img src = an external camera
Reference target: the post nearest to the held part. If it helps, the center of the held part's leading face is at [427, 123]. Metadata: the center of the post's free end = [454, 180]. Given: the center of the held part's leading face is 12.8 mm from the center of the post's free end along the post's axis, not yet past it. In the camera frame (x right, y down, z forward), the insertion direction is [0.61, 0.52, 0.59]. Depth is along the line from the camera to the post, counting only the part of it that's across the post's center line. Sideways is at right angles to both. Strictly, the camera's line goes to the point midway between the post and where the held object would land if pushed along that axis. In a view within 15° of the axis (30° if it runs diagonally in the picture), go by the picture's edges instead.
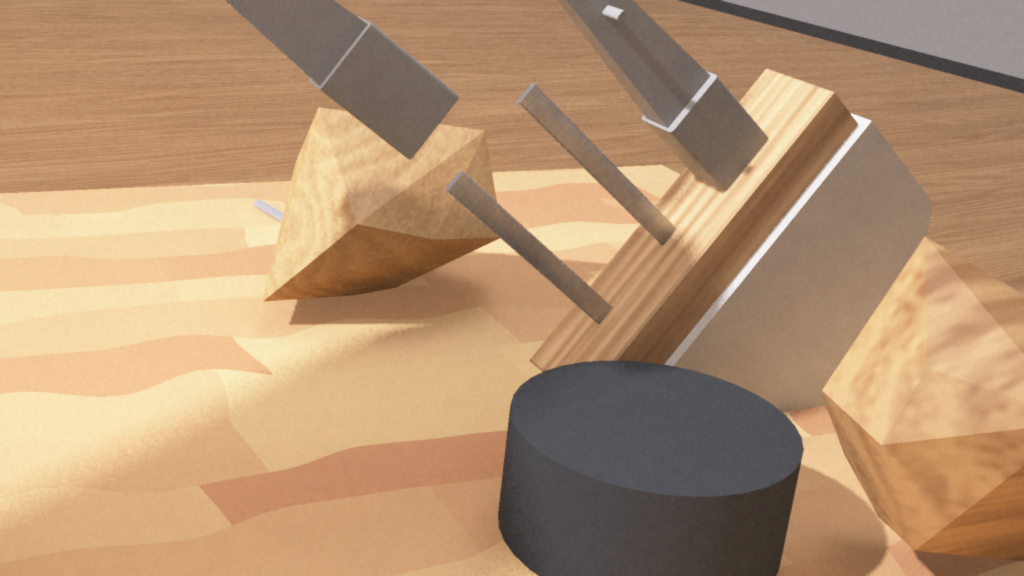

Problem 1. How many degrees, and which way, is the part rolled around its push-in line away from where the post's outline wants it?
2° clockwise.
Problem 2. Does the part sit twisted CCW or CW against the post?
It sits twisted 2° CW.
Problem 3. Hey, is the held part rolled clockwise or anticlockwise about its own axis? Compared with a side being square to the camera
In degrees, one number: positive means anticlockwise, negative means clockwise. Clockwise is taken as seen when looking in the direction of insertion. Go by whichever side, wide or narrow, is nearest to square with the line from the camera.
2
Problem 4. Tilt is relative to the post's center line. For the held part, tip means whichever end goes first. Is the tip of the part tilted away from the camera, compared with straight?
No
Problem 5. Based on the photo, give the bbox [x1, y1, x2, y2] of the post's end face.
[445, 170, 463, 191]
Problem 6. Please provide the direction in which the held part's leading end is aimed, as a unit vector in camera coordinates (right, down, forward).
[0.71, 0.54, 0.44]
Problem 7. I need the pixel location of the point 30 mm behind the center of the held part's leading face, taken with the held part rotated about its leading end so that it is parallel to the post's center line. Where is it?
[328, 33]
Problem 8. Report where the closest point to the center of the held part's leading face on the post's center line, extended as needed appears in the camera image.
[415, 146]
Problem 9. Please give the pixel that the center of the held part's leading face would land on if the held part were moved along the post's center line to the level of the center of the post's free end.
[465, 158]
